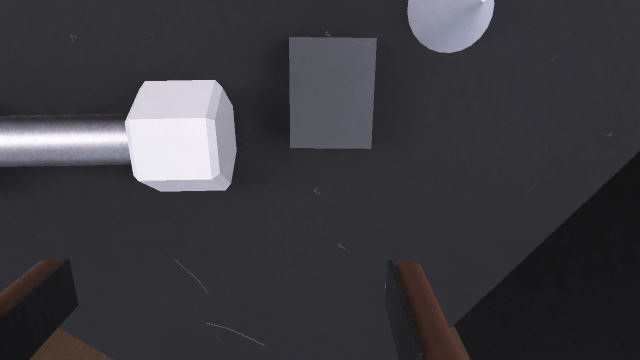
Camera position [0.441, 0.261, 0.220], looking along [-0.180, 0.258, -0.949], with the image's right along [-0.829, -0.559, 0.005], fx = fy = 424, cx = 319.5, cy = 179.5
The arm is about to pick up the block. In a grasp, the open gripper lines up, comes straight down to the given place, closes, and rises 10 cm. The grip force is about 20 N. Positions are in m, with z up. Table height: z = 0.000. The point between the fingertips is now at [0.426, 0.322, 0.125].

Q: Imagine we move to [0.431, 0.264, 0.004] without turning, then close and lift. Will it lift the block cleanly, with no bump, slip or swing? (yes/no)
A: yes

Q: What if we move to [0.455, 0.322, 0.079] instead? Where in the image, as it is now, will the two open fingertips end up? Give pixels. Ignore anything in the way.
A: [69, 167] and [298, 168]

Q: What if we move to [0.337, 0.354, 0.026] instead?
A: [308, 305] and [456, 305]

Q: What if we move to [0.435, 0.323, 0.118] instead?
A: [57, 251] and [354, 252]

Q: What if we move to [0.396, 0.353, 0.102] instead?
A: [159, 354] and [394, 354]

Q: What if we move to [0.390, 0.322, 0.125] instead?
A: [199, 347] and [492, 347]

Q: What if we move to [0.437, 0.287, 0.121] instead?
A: [102, 140] and [435, 142]

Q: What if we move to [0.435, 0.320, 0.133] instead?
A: [24, 276] and [366, 277]
